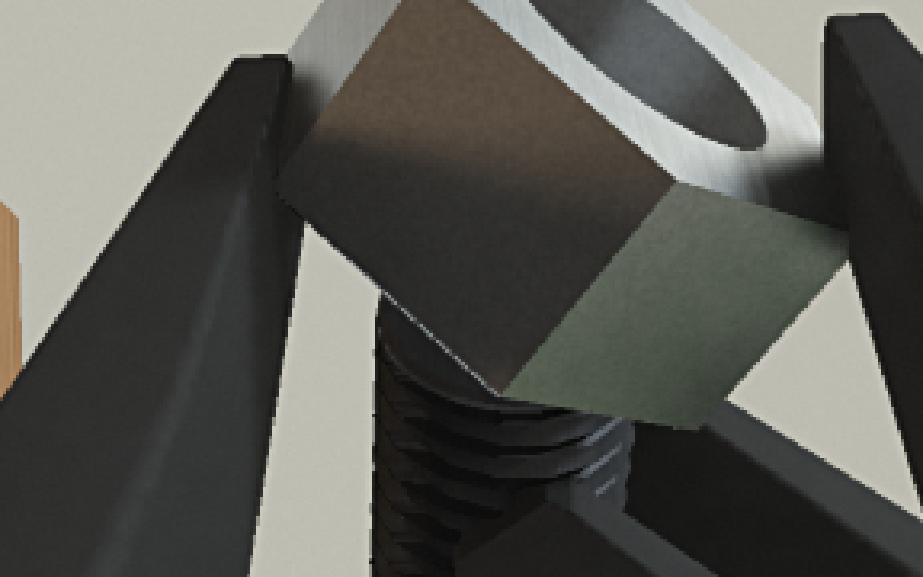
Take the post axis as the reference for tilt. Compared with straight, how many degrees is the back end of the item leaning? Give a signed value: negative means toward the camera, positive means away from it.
+12°

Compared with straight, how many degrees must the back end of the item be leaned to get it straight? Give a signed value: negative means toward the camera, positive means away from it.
-12°

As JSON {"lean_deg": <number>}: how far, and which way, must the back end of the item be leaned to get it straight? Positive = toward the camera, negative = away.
{"lean_deg": 12}

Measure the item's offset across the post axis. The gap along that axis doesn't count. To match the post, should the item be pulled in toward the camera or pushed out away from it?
Pushed out

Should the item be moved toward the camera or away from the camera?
away from the camera

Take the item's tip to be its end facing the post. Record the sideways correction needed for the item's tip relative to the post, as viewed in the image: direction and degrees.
Right, 31°

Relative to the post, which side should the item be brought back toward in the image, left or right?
Right
